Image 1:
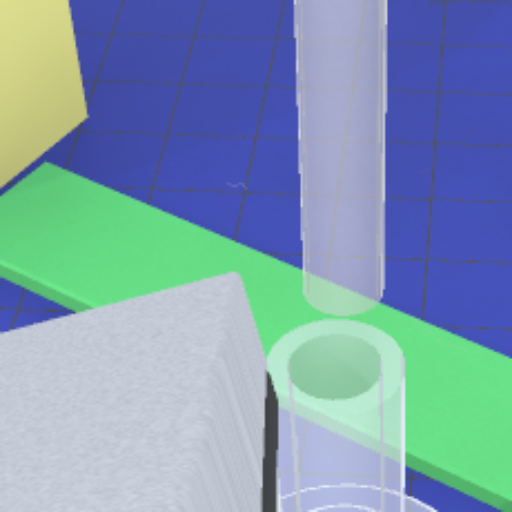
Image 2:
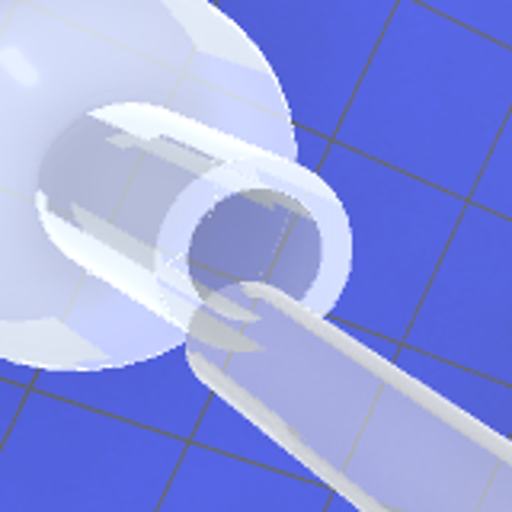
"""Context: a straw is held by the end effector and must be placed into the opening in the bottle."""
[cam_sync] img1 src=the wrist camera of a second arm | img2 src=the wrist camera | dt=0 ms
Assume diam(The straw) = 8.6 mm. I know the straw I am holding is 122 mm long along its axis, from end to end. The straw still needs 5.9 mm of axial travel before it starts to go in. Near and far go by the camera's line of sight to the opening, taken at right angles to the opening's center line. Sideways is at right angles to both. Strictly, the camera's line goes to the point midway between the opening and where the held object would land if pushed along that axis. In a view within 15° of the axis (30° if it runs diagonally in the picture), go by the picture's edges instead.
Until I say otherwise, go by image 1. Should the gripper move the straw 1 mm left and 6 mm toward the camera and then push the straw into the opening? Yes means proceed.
Yes. It's already straight, so go ahead.
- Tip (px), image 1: [343, 290]
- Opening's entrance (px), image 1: [335, 366]
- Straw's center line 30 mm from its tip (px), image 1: [341, 43]
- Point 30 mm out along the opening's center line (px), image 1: [327, 136]
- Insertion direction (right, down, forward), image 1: [0.01, 0.70, 0.72]
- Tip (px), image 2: [244, 338]
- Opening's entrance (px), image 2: [256, 255]
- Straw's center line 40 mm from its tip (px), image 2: [464, 499]
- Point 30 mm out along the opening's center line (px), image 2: [419, 339]
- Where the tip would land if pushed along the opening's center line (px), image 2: [216, 321]
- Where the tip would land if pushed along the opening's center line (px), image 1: [344, 330]
